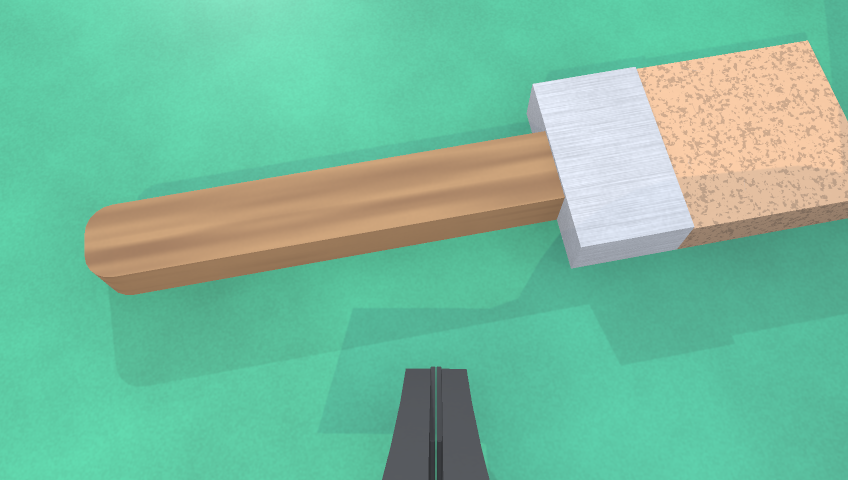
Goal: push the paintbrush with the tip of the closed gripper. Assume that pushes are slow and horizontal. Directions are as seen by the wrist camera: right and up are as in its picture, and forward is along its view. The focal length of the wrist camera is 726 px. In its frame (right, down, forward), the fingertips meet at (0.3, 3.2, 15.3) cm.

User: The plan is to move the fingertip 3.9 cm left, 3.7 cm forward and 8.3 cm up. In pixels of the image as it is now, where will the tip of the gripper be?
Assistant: (286, 43)

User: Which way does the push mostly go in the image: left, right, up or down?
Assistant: up

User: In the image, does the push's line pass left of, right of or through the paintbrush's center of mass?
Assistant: Left of it

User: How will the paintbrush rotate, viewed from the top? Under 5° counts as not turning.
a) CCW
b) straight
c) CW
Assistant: c
